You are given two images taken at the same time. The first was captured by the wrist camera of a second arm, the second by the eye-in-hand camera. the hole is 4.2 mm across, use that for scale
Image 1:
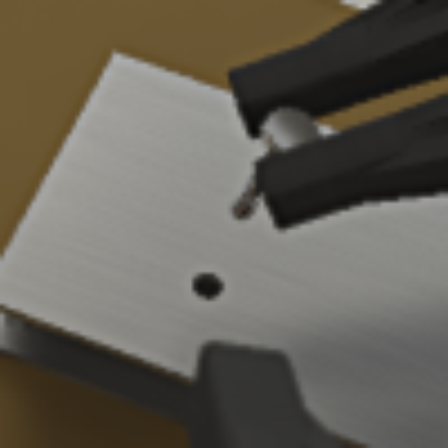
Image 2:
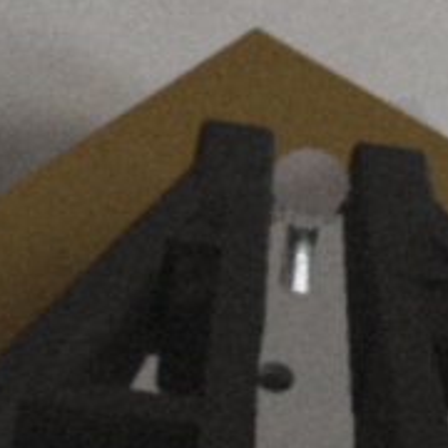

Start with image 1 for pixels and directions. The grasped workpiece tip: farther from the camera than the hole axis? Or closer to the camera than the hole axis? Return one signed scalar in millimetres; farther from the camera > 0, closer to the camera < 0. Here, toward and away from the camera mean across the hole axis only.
0.9
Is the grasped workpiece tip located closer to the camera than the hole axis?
no
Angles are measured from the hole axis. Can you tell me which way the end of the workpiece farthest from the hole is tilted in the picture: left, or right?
Right
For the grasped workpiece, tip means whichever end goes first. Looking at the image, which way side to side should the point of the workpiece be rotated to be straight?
Right
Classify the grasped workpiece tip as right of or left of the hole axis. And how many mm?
right, 2.5 mm
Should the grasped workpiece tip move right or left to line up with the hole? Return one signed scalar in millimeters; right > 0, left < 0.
-2.5
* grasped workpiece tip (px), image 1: (240, 211)
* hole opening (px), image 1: (207, 285)
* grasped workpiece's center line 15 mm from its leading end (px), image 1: (287, 143)
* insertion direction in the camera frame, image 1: [-0.02, 0.57, 0.82]
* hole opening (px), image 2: (274, 377)
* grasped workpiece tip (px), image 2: (295, 282)
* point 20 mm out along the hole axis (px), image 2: (302, 235)
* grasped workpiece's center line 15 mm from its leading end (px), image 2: (307, 197)
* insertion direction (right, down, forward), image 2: [-0.15, 0.78, 0.60]
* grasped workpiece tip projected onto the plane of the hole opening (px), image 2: (272, 396)
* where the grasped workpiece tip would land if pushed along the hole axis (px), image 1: (227, 283)
